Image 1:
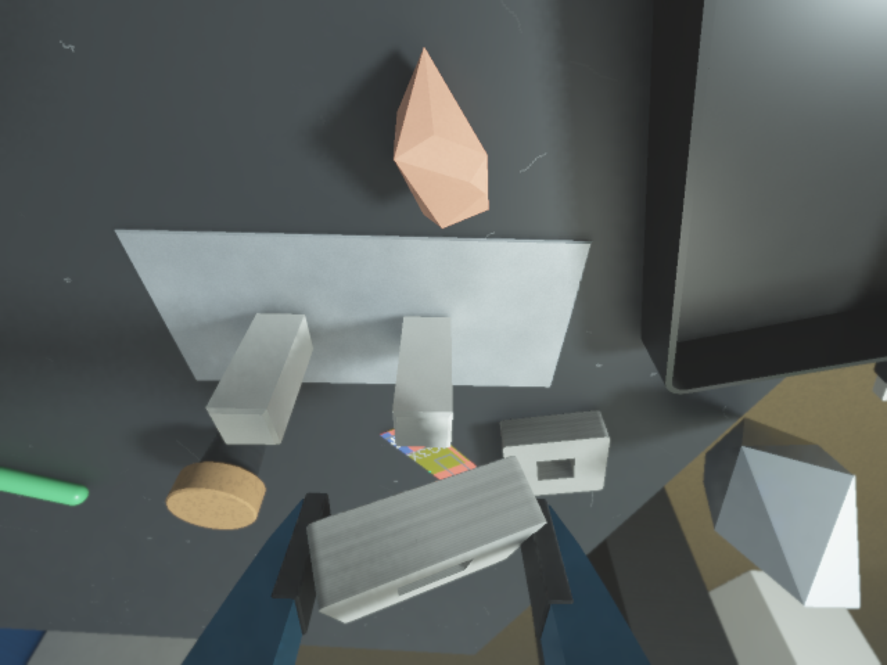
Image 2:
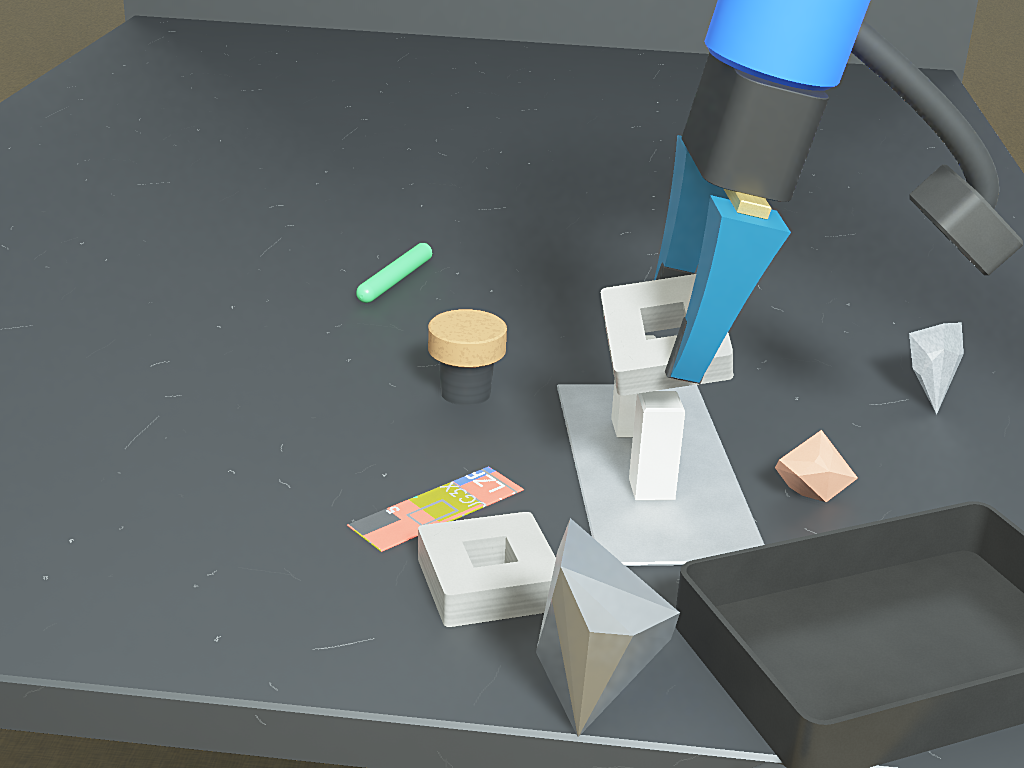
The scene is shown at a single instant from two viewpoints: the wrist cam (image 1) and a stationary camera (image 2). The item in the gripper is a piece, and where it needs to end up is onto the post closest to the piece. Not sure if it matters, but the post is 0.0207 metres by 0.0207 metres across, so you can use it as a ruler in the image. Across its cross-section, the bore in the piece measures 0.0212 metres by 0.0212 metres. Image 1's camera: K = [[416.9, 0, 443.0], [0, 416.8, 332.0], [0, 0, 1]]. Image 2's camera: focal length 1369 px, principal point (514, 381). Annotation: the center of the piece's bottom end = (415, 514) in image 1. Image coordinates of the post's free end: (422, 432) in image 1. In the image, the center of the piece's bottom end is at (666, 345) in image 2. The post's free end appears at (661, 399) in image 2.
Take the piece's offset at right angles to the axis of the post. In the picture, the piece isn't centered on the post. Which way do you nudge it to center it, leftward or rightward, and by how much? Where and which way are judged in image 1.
Rightward, 0.8 mm
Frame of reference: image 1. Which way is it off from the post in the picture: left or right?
Left
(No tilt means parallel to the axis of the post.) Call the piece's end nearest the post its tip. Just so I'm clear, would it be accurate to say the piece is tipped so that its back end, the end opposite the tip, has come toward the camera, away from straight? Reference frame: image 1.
No
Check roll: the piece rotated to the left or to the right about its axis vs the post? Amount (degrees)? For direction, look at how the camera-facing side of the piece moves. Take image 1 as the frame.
1 deg right
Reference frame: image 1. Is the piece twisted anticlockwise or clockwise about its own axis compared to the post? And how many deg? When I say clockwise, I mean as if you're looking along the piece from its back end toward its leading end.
1 deg clockwise
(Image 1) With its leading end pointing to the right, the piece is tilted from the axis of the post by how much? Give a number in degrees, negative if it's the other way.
-20
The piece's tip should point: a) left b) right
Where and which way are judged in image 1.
b
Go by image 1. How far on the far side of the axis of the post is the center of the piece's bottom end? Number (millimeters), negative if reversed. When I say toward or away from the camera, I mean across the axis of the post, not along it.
-0.2
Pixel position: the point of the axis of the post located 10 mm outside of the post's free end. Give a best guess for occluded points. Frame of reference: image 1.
(421, 457)
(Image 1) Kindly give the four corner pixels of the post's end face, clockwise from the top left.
(396, 417), (448, 418), (446, 447), (398, 446)
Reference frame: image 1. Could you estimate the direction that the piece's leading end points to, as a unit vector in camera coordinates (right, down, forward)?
[-0.33, -0.77, 0.55]
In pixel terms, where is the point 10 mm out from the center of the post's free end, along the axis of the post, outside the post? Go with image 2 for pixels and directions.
(662, 381)
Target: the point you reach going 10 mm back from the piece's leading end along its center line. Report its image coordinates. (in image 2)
(665, 331)
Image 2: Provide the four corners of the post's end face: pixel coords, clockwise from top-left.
(640, 390), (675, 390), (682, 408), (646, 408)
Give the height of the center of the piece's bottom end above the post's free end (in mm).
29.8
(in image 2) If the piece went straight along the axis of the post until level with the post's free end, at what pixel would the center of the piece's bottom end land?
(661, 398)
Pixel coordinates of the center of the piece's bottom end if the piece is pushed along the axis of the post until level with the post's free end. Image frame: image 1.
(420, 432)
